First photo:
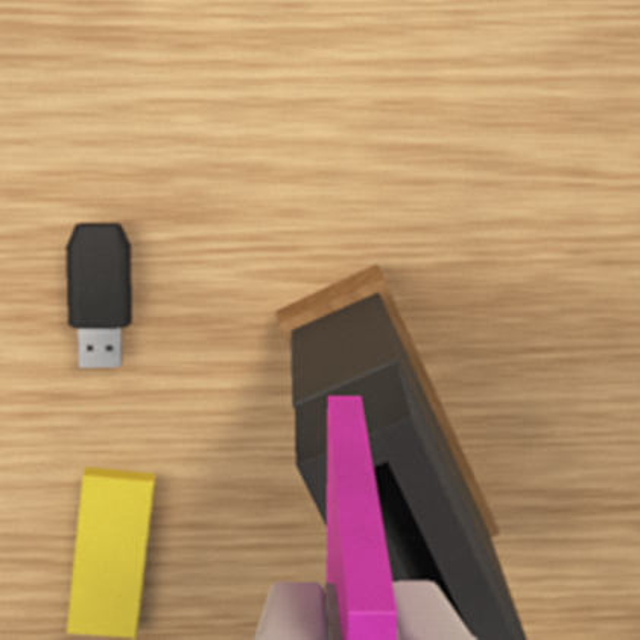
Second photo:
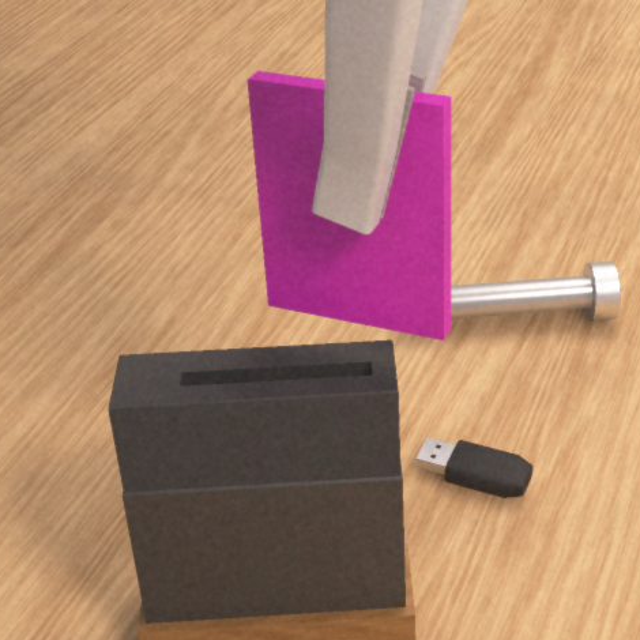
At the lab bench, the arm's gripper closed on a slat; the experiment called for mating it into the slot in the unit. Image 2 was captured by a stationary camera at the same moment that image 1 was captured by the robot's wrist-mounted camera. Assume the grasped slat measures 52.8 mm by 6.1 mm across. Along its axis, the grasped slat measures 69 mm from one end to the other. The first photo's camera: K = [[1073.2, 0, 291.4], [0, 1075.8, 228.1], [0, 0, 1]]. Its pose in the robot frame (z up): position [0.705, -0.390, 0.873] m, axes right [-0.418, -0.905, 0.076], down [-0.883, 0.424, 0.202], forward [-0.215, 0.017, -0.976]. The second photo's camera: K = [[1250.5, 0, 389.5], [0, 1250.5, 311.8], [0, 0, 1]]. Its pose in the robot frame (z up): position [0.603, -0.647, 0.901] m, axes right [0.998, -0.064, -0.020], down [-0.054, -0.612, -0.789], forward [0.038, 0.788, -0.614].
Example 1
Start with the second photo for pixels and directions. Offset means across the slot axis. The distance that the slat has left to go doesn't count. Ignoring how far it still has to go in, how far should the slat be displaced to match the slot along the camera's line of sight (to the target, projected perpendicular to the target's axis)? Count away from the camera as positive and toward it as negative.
-8 mm

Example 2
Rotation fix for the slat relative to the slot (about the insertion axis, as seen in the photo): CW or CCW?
CCW

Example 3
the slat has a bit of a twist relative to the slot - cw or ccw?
cw

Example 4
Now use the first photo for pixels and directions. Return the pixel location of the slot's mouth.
[424, 575]

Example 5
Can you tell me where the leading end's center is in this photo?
[342, 525]

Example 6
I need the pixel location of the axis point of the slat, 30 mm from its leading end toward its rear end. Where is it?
[351, 617]

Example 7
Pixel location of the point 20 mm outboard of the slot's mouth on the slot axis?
[438, 633]

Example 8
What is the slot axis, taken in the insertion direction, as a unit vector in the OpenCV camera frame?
[0.00, -0.24, 0.97]

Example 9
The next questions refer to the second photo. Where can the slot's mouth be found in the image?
[276, 373]

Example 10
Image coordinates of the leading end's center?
[358, 317]

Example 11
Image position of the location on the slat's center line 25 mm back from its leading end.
[354, 240]

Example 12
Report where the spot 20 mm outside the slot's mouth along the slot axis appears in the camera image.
[271, 313]

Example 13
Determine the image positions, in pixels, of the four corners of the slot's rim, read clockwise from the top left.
[181, 372], [371, 361], [372, 375], [179, 386]

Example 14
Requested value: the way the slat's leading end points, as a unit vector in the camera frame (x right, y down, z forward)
[0.02, 0.84, 0.55]

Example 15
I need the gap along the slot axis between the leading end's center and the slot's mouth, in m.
0.011 m

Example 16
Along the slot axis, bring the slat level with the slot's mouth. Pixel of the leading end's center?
[359, 351]

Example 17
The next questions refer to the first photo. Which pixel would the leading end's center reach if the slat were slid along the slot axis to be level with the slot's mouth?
[339, 496]
